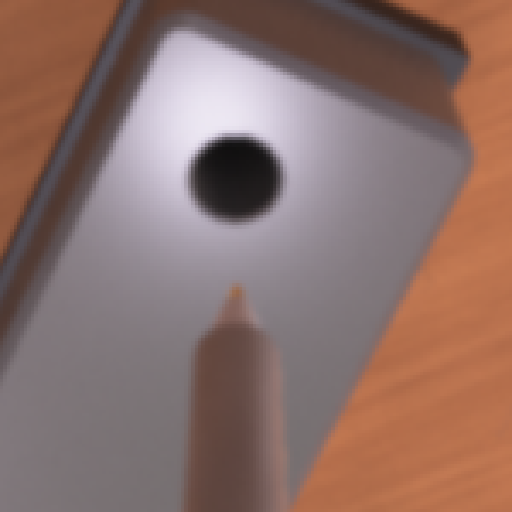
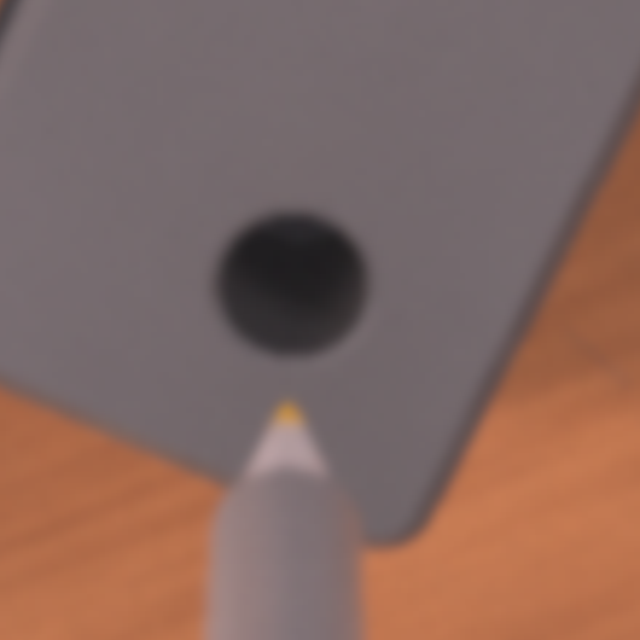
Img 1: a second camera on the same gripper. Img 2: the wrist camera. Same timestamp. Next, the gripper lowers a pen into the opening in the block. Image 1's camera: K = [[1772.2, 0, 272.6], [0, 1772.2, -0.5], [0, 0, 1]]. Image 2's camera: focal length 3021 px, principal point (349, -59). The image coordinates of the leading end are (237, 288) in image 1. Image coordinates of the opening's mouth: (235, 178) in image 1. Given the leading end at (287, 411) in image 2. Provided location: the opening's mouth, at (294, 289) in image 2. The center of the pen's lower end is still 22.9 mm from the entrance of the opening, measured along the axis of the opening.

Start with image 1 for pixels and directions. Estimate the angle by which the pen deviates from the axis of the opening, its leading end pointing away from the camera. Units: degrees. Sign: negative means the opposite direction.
2.2
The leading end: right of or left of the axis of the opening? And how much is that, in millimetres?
Left, 0.1 mm
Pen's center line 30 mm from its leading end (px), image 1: (234, 456)
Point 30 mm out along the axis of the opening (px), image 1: (238, 313)
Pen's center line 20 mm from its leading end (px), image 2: (285, 586)
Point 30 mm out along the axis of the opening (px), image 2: (283, 482)
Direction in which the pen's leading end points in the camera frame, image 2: [-0.01, -0.24, 0.97]
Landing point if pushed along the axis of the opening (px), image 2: (295, 272)
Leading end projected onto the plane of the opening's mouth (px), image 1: (234, 188)
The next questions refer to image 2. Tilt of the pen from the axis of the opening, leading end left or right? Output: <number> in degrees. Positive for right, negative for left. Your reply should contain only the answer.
-0.9
